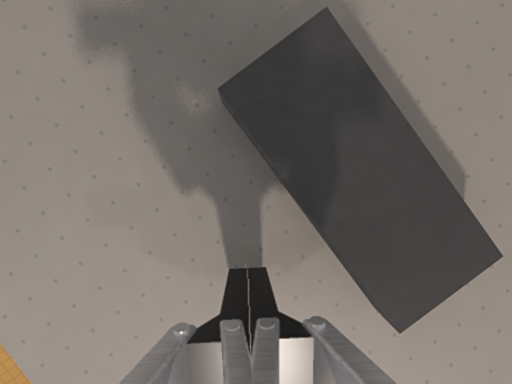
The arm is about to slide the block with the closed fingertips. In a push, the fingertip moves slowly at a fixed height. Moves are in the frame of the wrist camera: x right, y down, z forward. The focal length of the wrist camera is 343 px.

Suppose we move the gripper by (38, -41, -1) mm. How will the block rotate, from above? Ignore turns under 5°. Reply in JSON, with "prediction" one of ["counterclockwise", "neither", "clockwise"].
{"prediction": "neither"}
